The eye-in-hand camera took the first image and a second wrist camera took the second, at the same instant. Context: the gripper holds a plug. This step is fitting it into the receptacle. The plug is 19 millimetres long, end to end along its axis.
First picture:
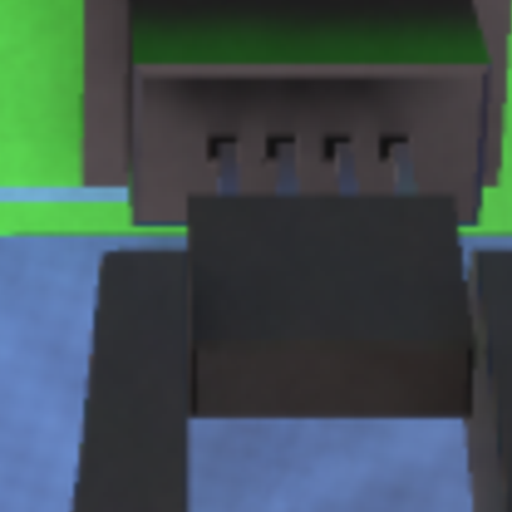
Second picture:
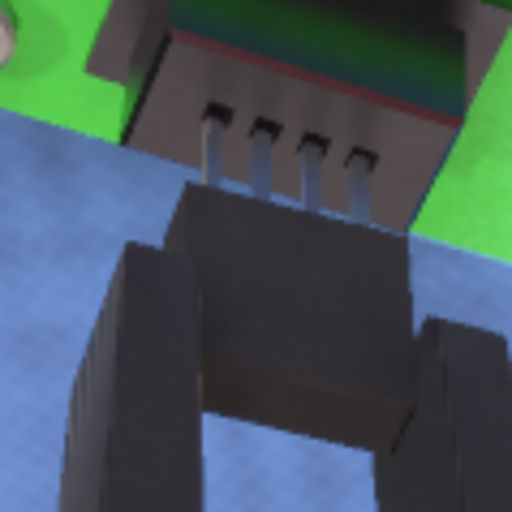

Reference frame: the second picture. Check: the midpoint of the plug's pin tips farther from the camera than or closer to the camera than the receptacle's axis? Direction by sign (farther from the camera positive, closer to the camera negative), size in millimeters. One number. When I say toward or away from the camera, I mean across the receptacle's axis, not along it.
0
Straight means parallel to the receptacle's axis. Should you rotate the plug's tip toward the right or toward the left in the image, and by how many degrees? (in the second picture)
Toward the right, 3°
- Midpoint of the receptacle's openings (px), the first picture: (310, 149)
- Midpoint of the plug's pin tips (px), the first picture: (314, 150)
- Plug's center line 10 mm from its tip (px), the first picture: (322, 267)
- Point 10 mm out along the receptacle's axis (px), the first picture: (330, 260)
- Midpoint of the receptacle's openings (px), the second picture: (290, 138)
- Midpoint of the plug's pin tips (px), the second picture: (285, 143)
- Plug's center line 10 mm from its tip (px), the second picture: (286, 276)
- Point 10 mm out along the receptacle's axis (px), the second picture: (280, 271)
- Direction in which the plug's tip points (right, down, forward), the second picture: [0.03, -0.60, 0.80]
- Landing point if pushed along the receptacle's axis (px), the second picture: (286, 139)
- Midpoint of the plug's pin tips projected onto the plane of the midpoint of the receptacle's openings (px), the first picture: (313, 147)
